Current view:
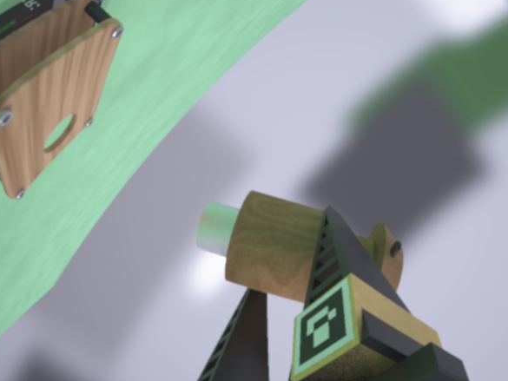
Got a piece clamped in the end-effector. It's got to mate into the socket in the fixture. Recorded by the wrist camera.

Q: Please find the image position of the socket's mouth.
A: (60, 133)
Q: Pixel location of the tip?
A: (205, 224)
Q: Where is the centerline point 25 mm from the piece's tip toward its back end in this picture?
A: (263, 242)
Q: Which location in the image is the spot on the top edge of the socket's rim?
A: (76, 114)
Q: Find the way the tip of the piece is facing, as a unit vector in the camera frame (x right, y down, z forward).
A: [-0.96, -0.27, -0.05]
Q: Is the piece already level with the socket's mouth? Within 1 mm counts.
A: no
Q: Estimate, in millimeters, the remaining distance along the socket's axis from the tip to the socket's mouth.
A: 72.4 mm
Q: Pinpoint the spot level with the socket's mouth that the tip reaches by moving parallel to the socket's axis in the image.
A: (73, 108)
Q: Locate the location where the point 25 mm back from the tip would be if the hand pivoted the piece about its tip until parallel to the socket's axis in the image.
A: (251, 260)
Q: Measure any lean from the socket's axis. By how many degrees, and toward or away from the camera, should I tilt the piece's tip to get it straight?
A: 26.7 degrees, toward the camera.
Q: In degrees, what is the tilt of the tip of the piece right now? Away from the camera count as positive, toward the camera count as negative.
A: +26.7°
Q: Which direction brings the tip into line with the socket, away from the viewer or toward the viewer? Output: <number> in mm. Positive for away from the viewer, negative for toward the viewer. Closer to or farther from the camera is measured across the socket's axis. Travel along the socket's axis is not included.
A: 8.5
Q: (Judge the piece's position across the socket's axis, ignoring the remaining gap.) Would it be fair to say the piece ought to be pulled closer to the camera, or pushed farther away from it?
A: pushed
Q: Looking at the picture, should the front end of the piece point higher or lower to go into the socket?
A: higher
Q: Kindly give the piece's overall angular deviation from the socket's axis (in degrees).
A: 32.5
